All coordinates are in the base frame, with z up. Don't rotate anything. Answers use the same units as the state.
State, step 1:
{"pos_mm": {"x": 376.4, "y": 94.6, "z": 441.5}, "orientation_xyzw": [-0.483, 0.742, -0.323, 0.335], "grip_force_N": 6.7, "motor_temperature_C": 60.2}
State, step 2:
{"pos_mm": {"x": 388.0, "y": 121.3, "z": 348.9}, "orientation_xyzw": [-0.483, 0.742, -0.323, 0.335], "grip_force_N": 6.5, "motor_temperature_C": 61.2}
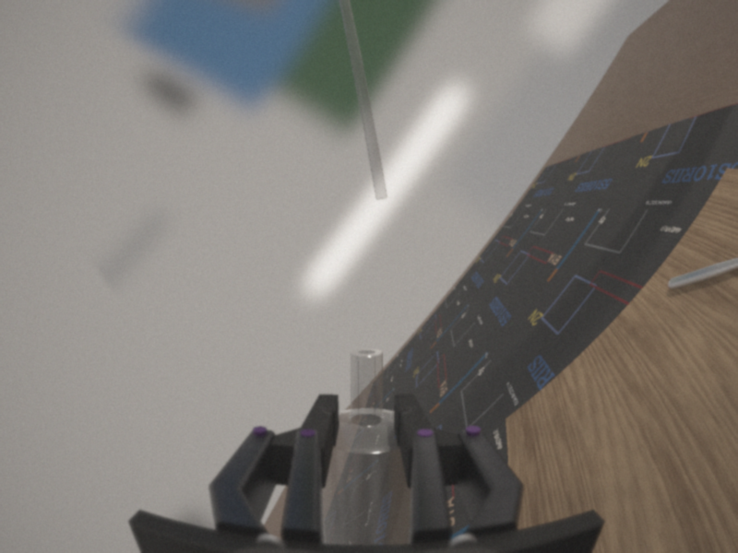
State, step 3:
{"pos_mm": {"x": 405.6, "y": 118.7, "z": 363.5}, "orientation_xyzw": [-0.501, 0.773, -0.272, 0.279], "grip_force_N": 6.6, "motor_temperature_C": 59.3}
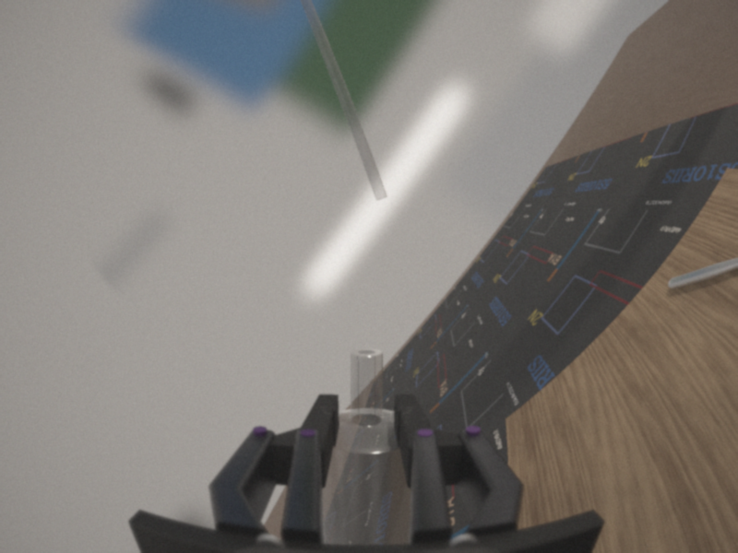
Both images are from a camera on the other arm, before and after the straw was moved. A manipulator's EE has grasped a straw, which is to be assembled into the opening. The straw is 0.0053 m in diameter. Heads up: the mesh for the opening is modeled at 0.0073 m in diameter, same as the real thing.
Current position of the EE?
{"x": 405.6, "y": 118.7, "z": 363.5}
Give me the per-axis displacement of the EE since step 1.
{"x": 29.2, "y": 24.1, "z": -78.0}
